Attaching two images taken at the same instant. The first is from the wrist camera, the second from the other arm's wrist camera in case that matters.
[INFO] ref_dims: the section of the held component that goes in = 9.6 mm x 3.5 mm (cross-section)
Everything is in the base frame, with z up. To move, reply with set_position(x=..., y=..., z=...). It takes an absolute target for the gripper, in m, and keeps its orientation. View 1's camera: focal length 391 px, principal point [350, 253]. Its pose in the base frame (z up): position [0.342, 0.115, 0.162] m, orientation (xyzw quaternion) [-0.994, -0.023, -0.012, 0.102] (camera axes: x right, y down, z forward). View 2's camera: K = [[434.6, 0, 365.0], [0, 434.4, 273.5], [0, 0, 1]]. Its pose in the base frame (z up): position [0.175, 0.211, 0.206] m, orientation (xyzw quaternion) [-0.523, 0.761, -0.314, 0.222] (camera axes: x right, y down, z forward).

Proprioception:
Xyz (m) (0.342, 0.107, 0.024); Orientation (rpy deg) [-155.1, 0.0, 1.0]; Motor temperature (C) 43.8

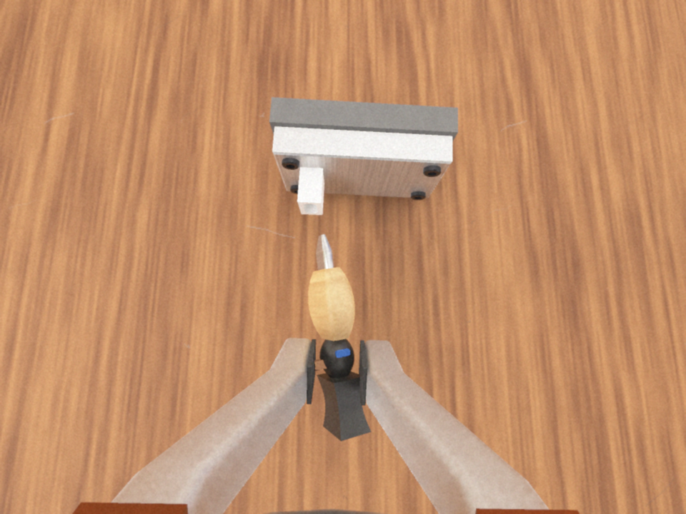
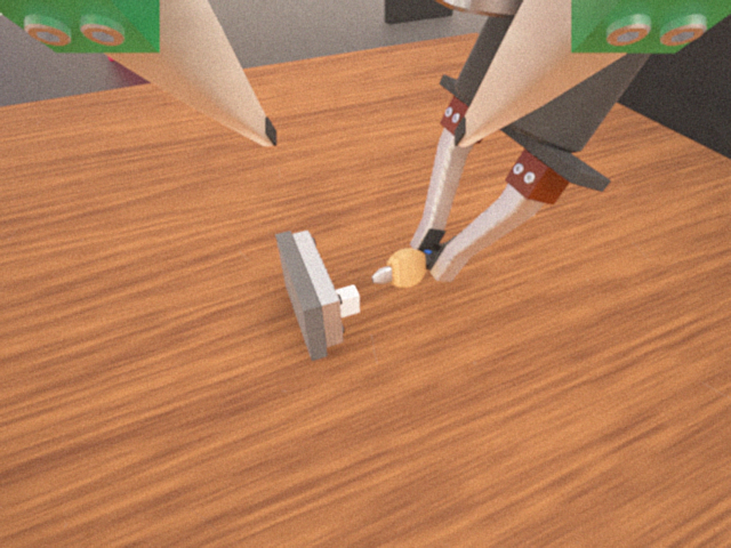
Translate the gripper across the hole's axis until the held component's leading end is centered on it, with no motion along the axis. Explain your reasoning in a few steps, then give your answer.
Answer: Now at (0.342, 0.107, 0.024)
Move by (-0.005, 0.000, -0.006)
x: 0.342 - 0.005 = 0.337
y: 0.107 + 0.000 = 0.107
z: 0.024 - 0.006 = 0.018
Answer: set_position(x=0.337, y=0.107, z=0.018)

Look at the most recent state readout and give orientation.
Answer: [-155.1, 0.0, 1.0]
